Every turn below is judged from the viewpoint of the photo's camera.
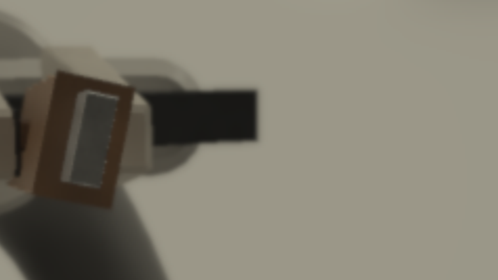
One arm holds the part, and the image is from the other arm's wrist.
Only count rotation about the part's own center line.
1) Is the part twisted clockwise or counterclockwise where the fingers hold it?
Clockwise

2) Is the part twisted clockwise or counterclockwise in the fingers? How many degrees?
Clockwise, 14 degrees
